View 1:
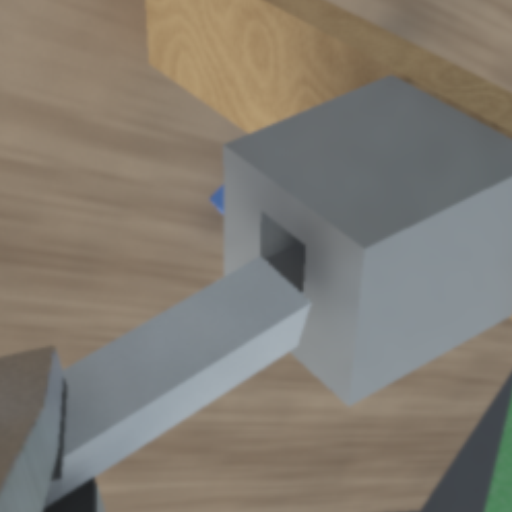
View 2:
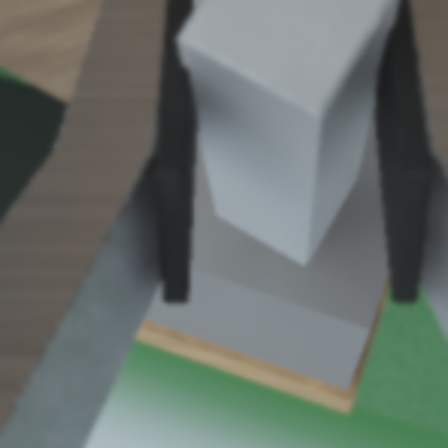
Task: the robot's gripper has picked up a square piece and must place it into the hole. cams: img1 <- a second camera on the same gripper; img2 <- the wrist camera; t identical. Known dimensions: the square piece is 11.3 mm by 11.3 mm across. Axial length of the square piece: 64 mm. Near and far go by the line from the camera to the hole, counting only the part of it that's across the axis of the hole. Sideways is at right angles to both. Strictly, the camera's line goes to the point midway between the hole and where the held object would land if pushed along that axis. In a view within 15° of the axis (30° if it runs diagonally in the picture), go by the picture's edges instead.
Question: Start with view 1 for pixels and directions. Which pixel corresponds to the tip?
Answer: (280, 300)
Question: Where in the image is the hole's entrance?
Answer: (281, 253)
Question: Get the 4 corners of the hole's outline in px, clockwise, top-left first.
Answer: (260, 210), (306, 245), (303, 298), (259, 261)
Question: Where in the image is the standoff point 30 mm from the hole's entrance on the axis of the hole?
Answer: (133, 324)
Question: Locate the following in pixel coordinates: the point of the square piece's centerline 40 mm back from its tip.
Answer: (78, 423)
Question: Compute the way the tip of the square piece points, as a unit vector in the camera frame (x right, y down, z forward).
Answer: [0.82, -0.38, 0.42]
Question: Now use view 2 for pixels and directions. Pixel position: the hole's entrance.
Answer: (306, 145)
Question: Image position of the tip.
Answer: (286, 197)
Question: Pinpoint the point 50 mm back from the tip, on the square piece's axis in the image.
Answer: (289, 66)
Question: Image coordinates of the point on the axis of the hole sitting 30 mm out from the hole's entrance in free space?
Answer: (318, 44)
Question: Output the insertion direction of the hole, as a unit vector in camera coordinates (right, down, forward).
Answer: [-0.01, 0.37, 0.93]
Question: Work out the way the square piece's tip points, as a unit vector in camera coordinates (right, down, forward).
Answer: [0.02, 0.28, 0.96]
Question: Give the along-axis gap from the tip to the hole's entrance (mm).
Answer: 7.8 mm
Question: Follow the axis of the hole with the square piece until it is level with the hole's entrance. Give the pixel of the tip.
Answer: (284, 217)
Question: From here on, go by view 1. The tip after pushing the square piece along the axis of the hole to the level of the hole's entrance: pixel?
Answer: (318, 281)
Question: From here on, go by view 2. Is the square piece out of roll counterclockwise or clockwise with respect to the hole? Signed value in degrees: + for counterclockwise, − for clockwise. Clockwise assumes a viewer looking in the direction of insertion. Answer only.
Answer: -11
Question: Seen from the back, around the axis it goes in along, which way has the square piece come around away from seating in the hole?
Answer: Clockwise
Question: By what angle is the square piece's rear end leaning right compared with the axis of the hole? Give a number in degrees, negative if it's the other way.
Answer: -1
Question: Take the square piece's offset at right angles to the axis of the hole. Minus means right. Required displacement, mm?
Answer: -1.5 mm
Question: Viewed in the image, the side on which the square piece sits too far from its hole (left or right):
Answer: Left
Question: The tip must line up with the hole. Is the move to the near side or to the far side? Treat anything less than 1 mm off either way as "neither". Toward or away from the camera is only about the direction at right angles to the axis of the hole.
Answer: Far side
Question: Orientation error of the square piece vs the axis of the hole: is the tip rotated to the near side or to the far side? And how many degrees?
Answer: Far side, 6°
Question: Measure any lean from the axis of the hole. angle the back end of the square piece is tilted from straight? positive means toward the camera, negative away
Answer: +6°
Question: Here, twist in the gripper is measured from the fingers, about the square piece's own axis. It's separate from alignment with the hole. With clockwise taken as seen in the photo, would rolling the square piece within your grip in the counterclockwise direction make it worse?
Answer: No
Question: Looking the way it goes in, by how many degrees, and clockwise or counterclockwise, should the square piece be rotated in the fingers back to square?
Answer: It should be rotated 30° counterclockwise back to square.
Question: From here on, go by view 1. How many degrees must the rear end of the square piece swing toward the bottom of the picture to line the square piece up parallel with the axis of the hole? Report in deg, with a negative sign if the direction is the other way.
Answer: -4
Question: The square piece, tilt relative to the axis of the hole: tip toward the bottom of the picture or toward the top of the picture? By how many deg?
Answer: Up, 4°
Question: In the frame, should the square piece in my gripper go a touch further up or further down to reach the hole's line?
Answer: up
